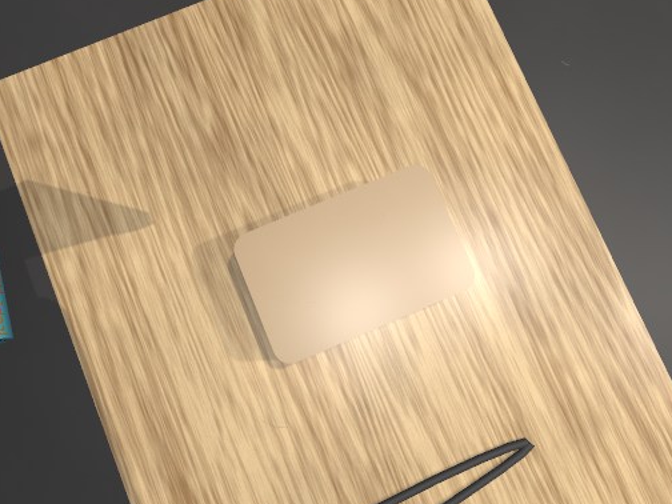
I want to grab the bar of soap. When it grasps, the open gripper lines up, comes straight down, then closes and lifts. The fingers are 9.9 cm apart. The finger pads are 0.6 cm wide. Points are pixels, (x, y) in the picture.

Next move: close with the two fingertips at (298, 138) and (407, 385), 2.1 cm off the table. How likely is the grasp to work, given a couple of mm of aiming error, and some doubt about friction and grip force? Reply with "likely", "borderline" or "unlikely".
borderline
